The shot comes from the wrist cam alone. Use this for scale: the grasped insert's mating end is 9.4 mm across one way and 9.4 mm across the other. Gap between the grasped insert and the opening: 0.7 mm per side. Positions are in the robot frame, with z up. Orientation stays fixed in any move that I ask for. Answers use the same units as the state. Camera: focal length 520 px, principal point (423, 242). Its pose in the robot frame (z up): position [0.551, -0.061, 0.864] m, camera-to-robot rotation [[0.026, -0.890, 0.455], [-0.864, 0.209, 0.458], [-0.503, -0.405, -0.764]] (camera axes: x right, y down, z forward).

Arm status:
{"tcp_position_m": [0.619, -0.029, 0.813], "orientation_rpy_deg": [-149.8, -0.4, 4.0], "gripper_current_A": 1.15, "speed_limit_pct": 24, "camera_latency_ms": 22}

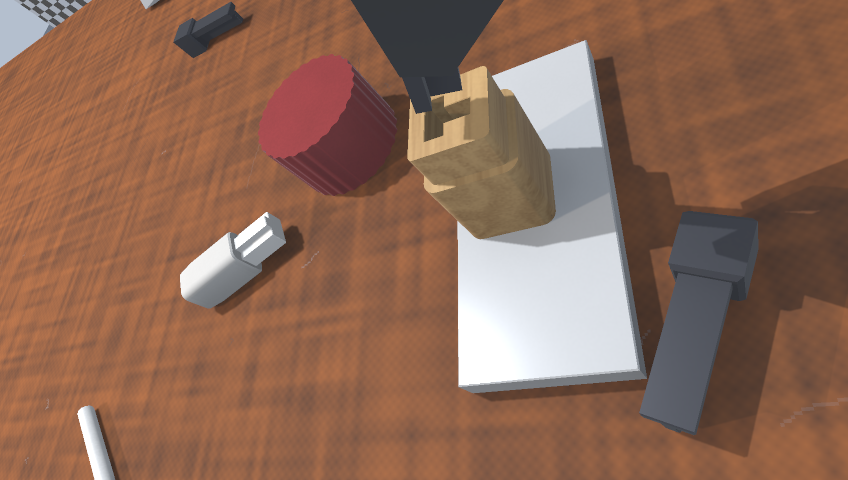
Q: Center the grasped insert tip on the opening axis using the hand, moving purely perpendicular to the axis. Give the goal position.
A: [0.620, -0.027, 0.813]
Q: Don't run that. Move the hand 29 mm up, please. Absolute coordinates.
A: [0.619, -0.029, 0.842]
